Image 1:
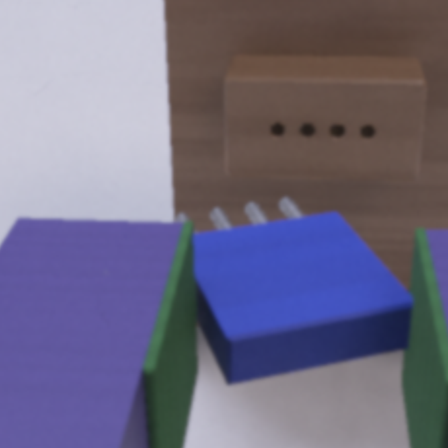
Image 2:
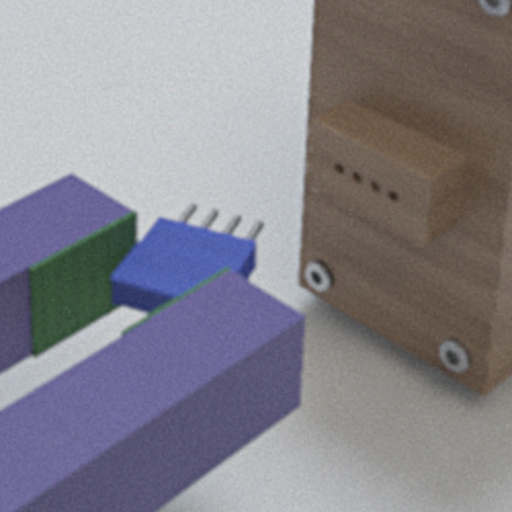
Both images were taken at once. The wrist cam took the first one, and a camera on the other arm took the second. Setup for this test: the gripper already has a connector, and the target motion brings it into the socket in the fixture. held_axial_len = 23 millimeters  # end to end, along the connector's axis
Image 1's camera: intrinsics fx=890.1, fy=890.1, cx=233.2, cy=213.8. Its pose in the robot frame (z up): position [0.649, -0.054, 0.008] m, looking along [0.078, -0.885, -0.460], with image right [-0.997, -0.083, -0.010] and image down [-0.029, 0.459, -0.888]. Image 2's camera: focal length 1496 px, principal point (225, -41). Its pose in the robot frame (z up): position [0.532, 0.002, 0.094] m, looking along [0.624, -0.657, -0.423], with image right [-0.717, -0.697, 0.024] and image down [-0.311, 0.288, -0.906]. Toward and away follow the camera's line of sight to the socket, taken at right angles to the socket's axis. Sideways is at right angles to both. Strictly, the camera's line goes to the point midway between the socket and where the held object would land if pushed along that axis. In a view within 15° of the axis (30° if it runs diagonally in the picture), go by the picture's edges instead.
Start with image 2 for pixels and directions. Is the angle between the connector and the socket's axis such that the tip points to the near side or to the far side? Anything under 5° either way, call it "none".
far side
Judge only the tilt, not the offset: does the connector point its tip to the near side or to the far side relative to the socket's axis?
far side
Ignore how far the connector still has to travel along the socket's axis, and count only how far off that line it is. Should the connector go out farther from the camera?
No
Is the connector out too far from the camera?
Yes
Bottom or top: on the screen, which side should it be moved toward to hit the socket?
bottom
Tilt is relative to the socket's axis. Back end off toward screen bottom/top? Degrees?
Toward screen bottom, 16°
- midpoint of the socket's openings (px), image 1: (322, 131)
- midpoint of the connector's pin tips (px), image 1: (234, 211)
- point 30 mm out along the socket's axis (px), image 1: (324, 261)
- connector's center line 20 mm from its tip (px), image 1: (310, 325)
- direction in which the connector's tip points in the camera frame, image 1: [-0.29, -0.44, 0.85]
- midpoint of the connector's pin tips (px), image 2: (226, 215)
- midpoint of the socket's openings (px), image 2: (365, 182)
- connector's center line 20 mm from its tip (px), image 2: (169, 294)
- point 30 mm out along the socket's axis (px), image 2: (226, 267)
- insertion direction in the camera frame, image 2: [0.70, -0.29, 0.66]
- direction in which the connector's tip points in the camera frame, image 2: [0.38, -0.39, 0.84]
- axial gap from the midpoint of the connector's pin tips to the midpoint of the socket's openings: 21.3 mm
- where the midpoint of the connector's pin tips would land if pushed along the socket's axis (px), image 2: (322, 159)
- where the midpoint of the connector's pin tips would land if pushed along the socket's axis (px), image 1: (249, 129)
